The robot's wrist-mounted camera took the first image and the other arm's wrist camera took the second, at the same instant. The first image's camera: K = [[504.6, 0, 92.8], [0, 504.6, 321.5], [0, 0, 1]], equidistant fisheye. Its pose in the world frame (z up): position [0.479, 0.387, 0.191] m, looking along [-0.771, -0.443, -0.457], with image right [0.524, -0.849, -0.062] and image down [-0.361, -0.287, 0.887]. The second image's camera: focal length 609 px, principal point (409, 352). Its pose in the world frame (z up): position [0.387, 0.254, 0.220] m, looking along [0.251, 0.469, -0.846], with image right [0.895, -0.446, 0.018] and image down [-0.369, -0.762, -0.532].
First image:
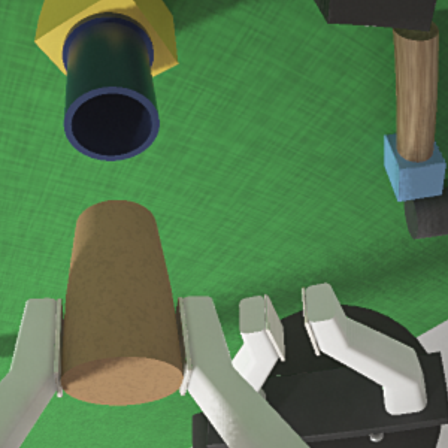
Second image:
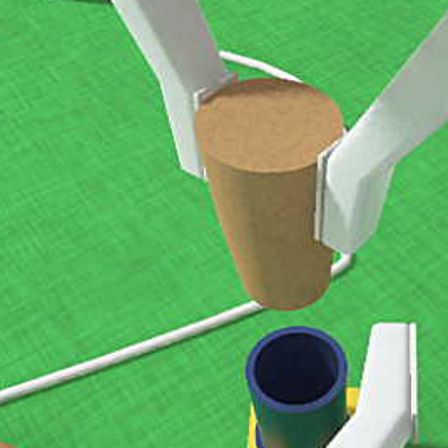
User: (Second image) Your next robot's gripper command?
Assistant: It's lined up and straight, so guide it straight in.
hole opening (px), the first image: (111, 126)
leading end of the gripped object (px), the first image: (116, 227)
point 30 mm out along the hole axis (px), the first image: (115, 203)
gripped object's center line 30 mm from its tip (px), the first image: (120, 344)
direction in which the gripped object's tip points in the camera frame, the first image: [0.00, -0.87, 0.50]
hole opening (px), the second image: (297, 367)
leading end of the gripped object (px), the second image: (286, 276)
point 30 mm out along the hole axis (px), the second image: (289, 298)
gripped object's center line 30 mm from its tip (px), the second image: (274, 163)
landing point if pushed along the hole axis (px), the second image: (296, 367)
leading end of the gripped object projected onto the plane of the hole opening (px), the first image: (111, 126)
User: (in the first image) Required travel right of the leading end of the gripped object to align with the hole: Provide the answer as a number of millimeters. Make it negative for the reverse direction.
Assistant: 0.1
